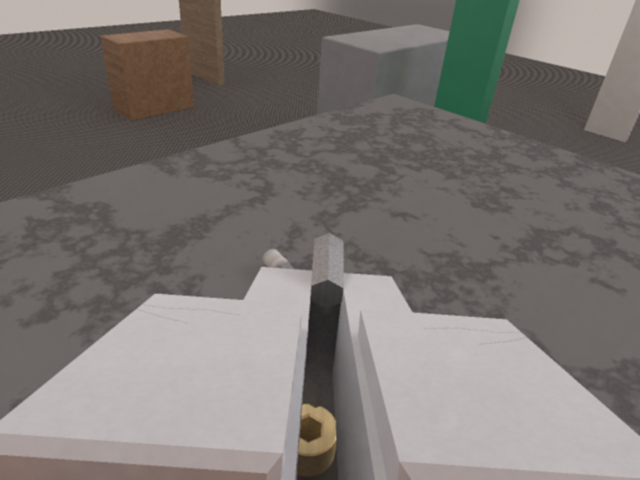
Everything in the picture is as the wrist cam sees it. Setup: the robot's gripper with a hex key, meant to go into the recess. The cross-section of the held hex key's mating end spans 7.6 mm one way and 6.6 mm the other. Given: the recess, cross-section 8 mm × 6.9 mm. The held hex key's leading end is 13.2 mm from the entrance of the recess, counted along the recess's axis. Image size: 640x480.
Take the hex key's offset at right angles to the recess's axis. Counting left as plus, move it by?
1 mm

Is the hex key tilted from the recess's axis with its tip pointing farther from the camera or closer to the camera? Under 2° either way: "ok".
ok

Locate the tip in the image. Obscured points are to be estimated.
(316, 396)

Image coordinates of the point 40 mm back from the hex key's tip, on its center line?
(328, 272)

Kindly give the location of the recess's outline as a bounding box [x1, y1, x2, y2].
[295, 415, 321, 440]

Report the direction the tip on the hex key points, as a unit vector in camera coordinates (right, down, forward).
[-0.07, 0.83, 0.56]

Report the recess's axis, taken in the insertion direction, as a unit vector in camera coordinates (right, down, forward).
[-0.07, 0.83, 0.56]

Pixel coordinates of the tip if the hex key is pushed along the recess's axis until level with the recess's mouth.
(312, 427)
